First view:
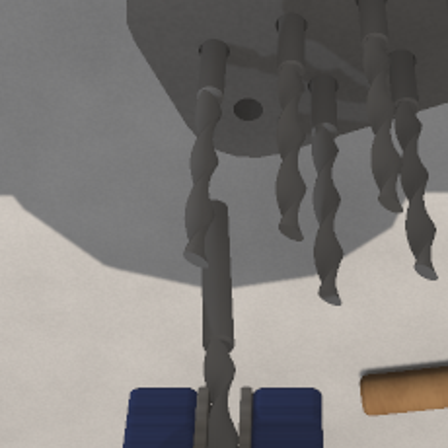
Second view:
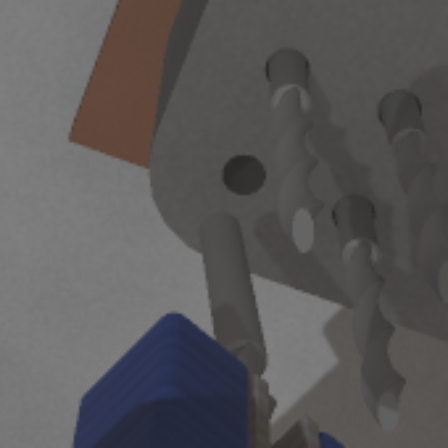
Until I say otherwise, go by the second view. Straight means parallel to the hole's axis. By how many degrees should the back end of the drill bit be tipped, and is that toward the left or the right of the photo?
5°, toward the left.
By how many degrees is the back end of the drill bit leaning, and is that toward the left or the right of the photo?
5°, toward the right.
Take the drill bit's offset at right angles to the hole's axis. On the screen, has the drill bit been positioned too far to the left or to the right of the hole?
It has been positioned too far to the left.
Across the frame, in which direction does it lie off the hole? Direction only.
left
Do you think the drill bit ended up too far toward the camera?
Yes
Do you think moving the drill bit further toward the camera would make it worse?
Yes
